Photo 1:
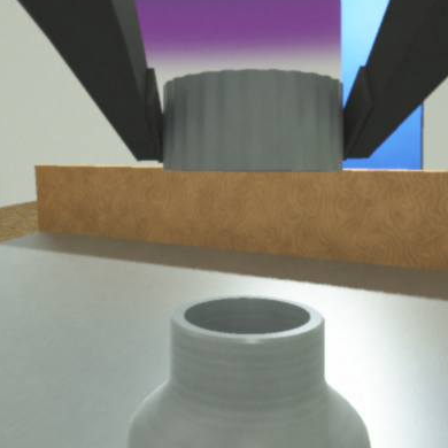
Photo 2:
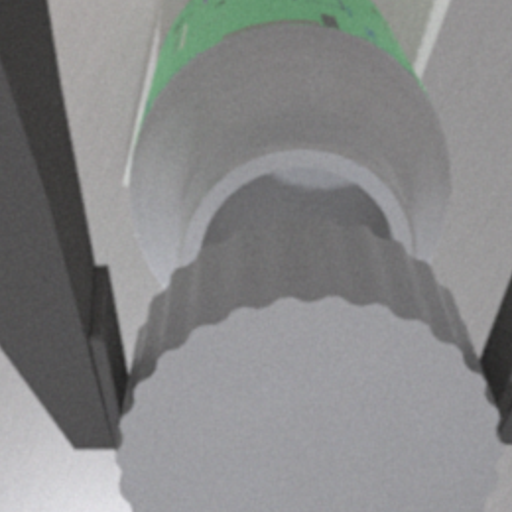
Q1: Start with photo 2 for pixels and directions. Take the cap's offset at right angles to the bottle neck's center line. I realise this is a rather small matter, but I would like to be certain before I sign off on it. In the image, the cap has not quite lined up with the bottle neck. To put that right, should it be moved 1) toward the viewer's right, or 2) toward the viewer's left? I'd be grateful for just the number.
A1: 1
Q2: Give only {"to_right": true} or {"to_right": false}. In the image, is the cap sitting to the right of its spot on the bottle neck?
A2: {"to_right": false}
